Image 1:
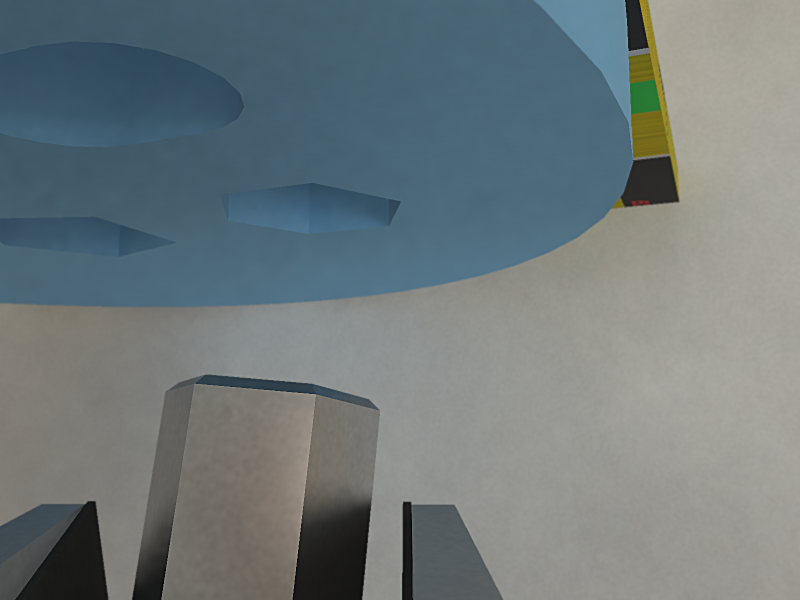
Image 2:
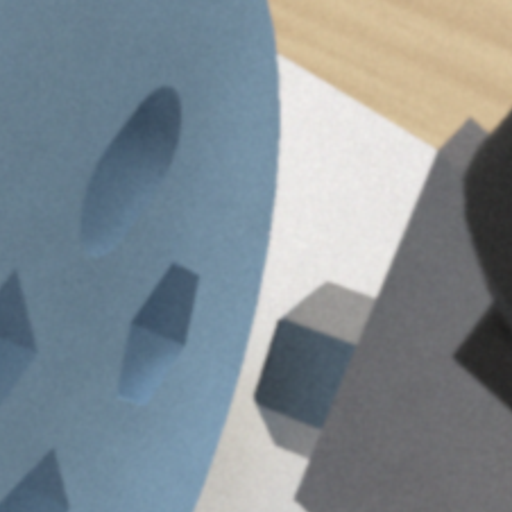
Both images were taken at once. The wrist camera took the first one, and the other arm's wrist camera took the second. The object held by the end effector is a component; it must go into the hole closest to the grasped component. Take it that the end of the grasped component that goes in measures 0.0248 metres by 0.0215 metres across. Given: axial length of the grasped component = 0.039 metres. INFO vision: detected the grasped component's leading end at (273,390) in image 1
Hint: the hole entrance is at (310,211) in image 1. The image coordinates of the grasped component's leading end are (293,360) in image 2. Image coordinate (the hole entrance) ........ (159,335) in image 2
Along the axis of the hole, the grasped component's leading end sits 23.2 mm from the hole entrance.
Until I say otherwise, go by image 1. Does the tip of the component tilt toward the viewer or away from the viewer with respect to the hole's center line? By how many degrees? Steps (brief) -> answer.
Tip at (273,390)
20 mm back along its center line: (250,573)
If it were straight, that would be at (269,571)
The difference has a component of 3.1 px toward the viewer
At about 1.86 px/mm, that's 3.1 / 1.86 = 1.7 mm
Its rear end leans asin(1.7 / 20) = 5° that way, so its tip points away from the viewer
Final answer: 5 degrees away
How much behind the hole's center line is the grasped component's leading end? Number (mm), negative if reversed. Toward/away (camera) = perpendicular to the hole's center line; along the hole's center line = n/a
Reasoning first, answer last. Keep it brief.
Image 1: tip at (273,390), hole at (310,211)
Image 2: tip at (293,360), hole at (159,335)
Let g be the gap along the axis, d the offset away from image 1's camera, and s the offset to the right in image 1
s ≈ -4.0 mm
In image 1 it looks 20.6 mm out along the axis: 0.97 g + 0.26 d + 0.01 s = 20.6
In image 2 it looks -4.0 mm across the axis (down is positive): 0.87 d - 0.5 s = -4.0
Solving: g = 23.1 mm, d = -6.9 mm
Final answer: -6.9
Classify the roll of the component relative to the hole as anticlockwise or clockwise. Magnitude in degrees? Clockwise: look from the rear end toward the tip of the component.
22 degrees clockwise
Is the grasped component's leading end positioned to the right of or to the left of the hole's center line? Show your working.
Tip at (273,390), hole at (310,211)
Gap along the axis ≈ 23.2 mm
Pushed straight in, it lands at (278,195)
Its miss has a component of 32.2 px to the left
Scale that way ≈ 8.13 px/mm
Offset = 32.2 / 8.13 = 4.0 mm
Final answer: left
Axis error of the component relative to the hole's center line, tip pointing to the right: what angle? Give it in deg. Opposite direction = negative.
+6
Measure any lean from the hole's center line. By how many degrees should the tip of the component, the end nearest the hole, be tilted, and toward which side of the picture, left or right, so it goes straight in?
6° to the left
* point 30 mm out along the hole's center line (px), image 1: (306,448)
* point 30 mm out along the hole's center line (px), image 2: (336,409)
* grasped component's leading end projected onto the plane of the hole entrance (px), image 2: (154,303)
